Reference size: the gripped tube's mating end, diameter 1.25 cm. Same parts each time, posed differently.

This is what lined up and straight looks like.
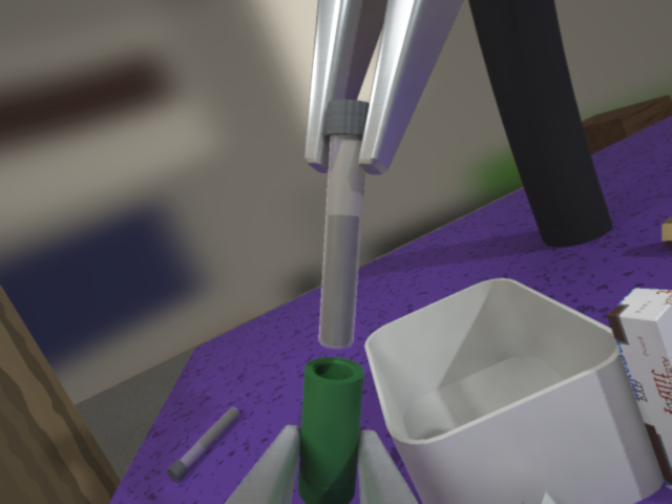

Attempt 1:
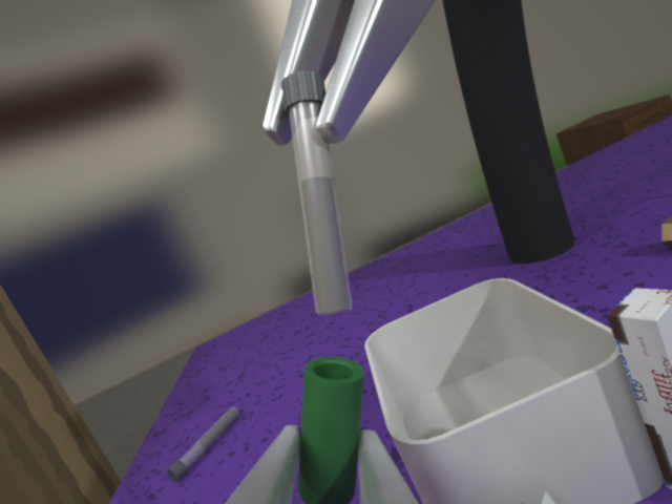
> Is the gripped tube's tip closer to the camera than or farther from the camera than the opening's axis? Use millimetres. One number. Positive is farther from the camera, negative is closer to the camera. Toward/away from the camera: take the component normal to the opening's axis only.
-6.3
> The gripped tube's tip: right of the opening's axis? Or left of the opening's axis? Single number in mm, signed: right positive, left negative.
-1.1
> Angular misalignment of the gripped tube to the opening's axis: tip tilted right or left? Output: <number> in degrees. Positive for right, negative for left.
12
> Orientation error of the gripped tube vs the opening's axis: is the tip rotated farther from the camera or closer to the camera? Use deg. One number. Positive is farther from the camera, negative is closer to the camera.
-13
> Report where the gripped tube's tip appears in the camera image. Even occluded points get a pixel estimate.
[334, 311]
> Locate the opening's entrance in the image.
[334, 369]
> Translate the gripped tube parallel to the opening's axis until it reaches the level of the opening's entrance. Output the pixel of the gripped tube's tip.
[330, 377]

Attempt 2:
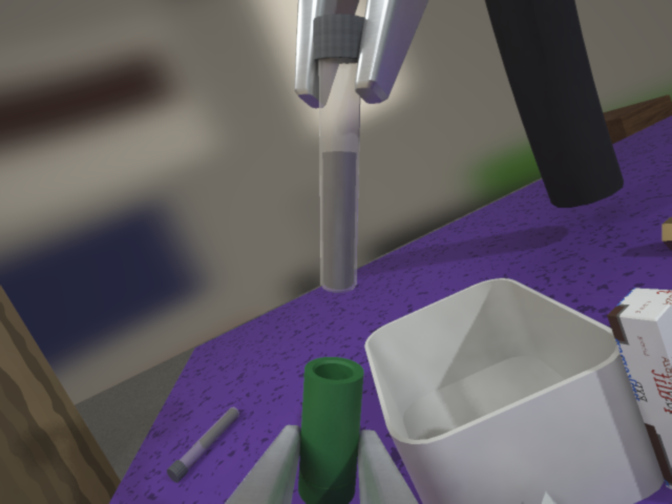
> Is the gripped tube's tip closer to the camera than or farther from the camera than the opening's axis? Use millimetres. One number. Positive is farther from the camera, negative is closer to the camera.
-0.5
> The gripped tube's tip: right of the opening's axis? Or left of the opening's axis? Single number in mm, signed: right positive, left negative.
-0.3
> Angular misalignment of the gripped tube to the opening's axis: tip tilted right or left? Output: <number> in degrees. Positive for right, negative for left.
3
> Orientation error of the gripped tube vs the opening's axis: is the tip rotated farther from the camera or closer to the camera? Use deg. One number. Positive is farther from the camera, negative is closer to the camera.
11
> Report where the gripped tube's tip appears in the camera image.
[338, 285]
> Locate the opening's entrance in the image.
[334, 369]
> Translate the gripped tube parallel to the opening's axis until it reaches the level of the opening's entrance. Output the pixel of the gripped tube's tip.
[333, 369]
